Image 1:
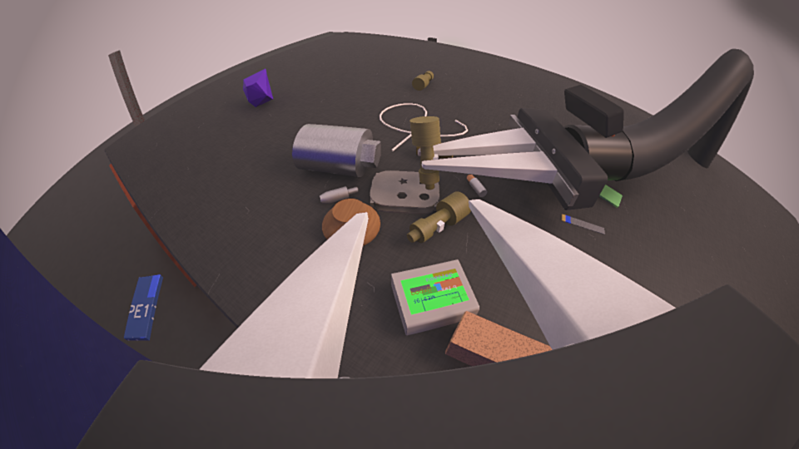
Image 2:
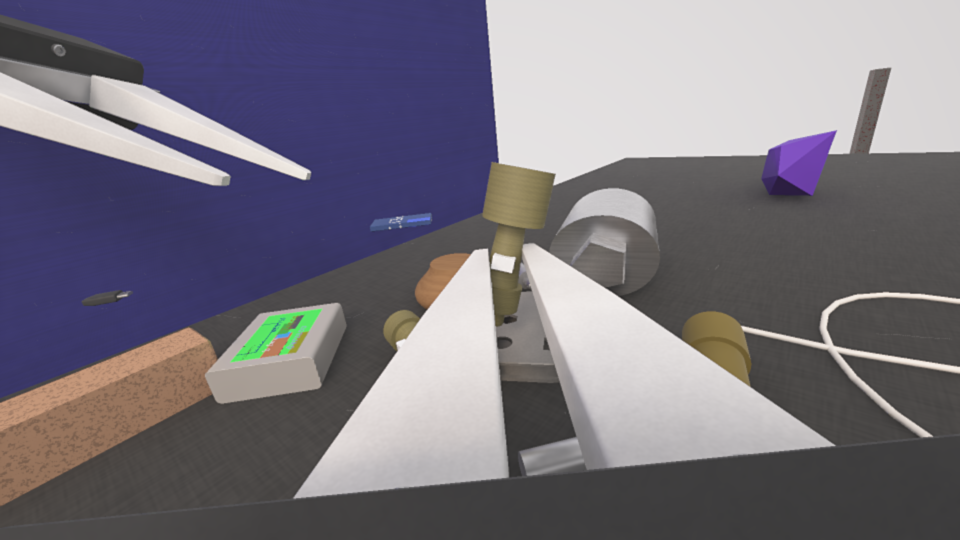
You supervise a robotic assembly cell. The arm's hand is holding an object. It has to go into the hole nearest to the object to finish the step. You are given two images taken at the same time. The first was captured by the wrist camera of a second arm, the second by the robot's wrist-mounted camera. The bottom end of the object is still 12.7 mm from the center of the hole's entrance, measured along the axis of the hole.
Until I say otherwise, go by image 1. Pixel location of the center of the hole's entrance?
(424, 196)
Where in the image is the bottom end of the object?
(430, 187)
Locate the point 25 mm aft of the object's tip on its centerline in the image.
(428, 162)
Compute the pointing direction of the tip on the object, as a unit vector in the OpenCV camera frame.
[0.11, 0.84, 0.53]
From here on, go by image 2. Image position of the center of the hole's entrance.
(501, 342)
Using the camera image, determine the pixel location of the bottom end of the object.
(492, 322)
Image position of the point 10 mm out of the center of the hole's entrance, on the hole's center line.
(499, 322)
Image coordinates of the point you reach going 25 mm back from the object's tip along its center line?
(504, 266)
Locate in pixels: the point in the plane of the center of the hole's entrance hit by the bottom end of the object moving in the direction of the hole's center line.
(495, 347)
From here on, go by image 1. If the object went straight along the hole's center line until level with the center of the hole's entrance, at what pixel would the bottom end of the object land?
(428, 198)
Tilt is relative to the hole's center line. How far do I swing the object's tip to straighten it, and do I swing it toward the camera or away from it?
14°, away from the camera
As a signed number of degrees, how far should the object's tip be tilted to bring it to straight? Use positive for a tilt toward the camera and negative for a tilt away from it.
-14°
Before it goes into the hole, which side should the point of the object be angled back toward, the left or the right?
It should be angled back toward the left.
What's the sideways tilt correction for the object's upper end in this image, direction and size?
Right, 9°
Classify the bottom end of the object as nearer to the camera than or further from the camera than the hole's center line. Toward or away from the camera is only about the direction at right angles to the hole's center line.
nearer
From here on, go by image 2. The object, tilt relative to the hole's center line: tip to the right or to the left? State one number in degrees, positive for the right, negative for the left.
-16
